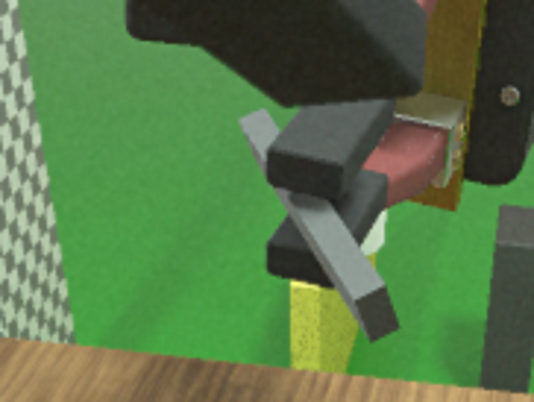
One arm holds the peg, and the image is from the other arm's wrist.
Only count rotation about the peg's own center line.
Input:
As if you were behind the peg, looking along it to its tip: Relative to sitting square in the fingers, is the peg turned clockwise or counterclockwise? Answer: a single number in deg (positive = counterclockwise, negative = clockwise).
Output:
-21
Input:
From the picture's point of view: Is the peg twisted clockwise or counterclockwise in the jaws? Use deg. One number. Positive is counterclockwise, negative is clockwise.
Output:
+21
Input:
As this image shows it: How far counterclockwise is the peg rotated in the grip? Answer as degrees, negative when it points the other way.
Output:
+21
